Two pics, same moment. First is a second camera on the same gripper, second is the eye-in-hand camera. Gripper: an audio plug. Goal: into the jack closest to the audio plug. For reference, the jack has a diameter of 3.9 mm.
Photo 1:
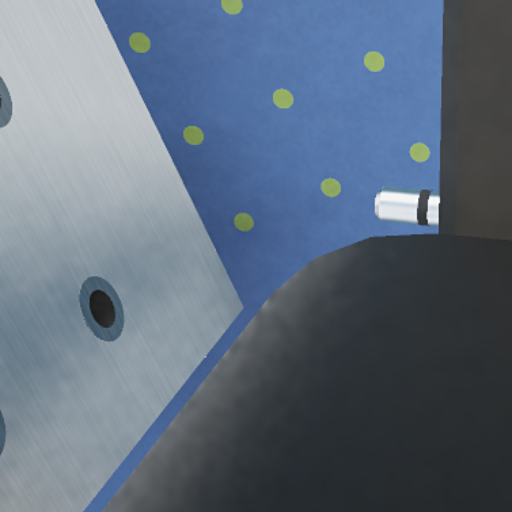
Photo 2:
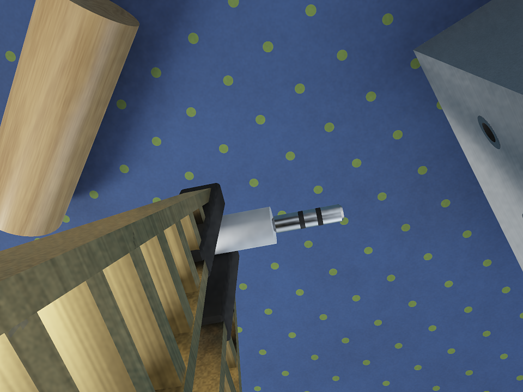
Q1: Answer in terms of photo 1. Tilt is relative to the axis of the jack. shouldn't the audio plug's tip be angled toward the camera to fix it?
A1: no

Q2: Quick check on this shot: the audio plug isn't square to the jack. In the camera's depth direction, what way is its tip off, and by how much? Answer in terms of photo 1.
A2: Toward the camera, 5°

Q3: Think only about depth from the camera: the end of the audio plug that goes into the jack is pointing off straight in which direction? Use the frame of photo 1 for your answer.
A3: Toward the camera

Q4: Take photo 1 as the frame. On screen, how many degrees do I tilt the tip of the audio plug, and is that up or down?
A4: 22°, down

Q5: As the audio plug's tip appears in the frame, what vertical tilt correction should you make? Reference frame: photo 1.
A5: Tip tilted down

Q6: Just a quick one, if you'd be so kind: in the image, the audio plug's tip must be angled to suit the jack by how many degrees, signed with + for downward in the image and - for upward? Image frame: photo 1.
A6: +22°

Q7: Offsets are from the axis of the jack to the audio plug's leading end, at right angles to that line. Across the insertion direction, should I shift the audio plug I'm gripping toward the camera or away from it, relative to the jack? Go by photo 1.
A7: I should shift it toward the camera.

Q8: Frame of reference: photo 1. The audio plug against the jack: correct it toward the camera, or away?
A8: toward the camera

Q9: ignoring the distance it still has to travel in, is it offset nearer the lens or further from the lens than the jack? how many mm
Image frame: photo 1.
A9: further from the lens, 3 mm

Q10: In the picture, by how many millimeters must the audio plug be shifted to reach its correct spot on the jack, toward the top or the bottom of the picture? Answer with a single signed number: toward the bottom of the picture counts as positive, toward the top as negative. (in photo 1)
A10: +2 mm

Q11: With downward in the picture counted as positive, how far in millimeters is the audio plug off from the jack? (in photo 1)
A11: -2 mm

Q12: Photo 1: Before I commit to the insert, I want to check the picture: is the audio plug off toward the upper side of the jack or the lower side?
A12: It's off toward the upper side in the picture.
